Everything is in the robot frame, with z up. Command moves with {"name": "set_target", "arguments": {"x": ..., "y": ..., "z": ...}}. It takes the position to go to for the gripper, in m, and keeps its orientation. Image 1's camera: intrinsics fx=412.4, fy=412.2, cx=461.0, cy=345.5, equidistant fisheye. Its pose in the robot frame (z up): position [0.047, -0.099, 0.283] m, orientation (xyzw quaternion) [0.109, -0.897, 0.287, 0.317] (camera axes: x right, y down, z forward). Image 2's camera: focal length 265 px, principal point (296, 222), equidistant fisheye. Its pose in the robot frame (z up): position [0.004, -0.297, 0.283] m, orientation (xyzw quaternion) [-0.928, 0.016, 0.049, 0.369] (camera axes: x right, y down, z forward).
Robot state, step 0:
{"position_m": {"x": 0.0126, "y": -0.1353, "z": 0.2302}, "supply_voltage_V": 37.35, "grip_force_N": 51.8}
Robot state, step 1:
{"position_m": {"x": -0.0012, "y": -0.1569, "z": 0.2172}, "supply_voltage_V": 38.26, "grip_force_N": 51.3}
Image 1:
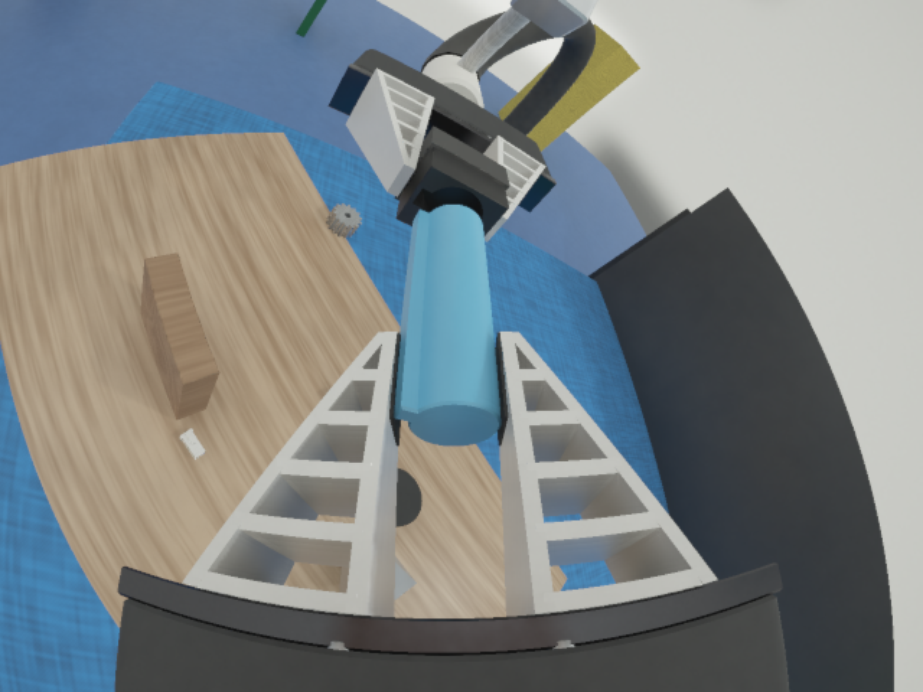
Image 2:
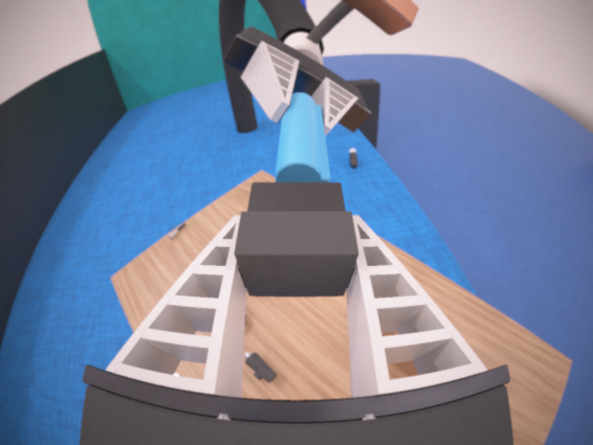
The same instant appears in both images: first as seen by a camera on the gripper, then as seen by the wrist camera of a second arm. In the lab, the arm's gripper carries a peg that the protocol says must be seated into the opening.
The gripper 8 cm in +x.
{"name": "set_target", "arguments": {"x": 0.0788, "y": -0.1569, "z": 0.2172}}
